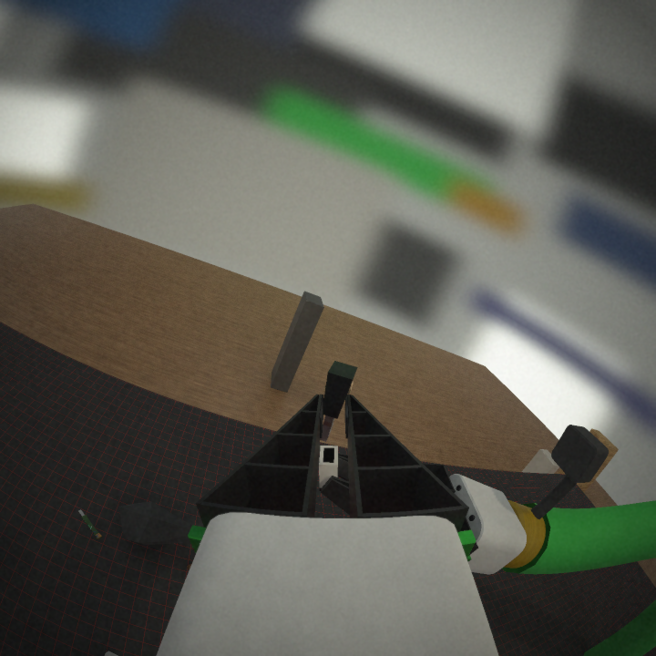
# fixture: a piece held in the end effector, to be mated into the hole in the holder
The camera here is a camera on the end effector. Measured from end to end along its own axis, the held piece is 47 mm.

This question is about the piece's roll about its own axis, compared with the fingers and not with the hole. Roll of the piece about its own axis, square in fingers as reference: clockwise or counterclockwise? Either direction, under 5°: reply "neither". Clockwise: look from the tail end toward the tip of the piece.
clockwise
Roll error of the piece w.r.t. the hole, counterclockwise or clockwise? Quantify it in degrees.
11° clockwise
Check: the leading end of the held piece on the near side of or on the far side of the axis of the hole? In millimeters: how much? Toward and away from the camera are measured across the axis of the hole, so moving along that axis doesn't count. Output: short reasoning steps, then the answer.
Tip at x=324, y=436, hole at x=328, y=454
Gap along the axis ≈ 10.8 mm
Pushed straight in, it lands at x=324, y=450
Its miss has a component of 4.7 px to the far side
Scale that way ≈ 0.95 px/mm
Offset = 4.7 / 0.95 = 4.9 mm
Answer: 4.9 mm to the far side
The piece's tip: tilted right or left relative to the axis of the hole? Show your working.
Tip at x=324, y=436
30 mm back along its center line: x=336, y=396
If it were straight, that would be at x=324, y=395
The difference has a component of 11.3 px right
At about 1.71 px/mm, that's 11.3 / 1.71 = 6.6 mm
Its tail end leans asin(6.6 / 30) = 13° that way, so its tip points left
Answer: left
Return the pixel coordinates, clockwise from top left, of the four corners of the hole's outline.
x=323, y=447, x=334, y=447, x=334, y=462, x=322, y=462
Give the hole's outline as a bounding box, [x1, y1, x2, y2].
[322, 447, 334, 462]
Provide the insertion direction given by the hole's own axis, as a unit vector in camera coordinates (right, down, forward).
[-0.01, 0.97, 0.26]
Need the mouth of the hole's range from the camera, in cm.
20.6 cm
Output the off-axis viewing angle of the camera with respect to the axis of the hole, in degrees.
52
